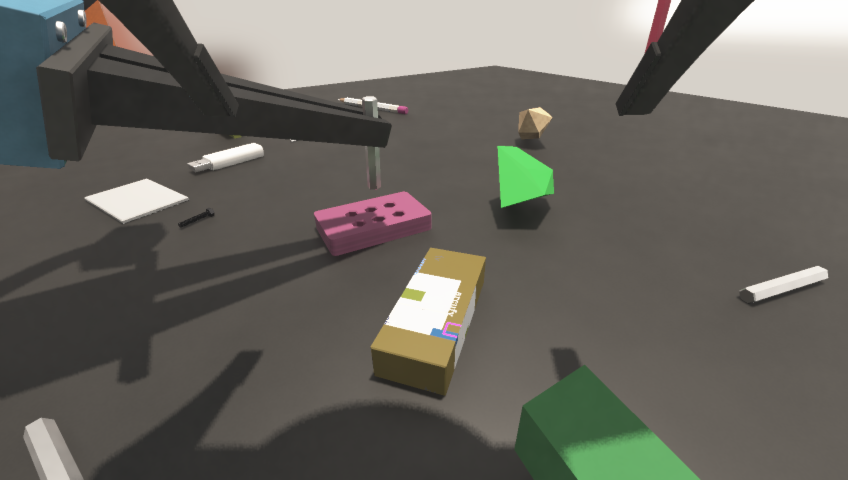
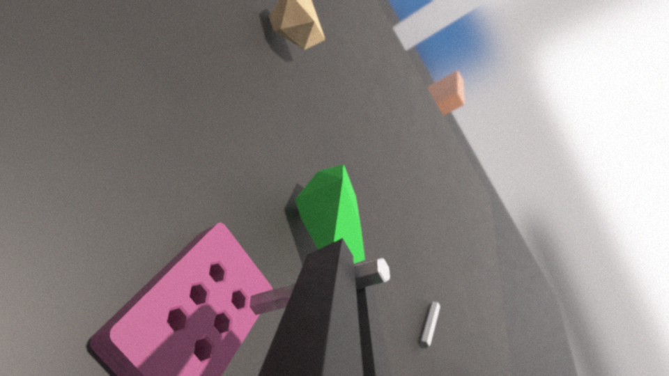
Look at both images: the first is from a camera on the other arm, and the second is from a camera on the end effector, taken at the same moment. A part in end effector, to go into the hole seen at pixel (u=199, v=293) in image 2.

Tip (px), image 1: x=374, y=187
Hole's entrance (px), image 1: x=370, y=208
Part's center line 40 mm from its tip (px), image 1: x=369, y=107
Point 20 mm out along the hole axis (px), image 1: x=367, y=174
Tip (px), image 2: x=255, y=304
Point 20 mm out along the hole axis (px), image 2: x=244, y=275
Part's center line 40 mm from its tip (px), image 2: x=371, y=273
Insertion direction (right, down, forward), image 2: [-0.80, 0.38, 0.46]
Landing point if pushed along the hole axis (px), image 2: x=218, y=317
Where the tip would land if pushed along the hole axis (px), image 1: x=377, y=216
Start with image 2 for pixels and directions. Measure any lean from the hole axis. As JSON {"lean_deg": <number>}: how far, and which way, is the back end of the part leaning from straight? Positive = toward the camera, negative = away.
{"lean_deg": -2}
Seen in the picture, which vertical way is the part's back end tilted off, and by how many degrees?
Down, 4°
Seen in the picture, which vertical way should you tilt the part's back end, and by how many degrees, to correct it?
Up, 4°
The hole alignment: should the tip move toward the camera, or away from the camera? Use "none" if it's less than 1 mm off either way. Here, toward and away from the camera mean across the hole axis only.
Toward
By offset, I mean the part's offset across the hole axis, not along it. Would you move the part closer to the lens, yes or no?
Yes
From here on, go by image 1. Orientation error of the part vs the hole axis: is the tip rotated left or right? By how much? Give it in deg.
Left, 2°
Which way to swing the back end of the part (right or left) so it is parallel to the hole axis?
Left
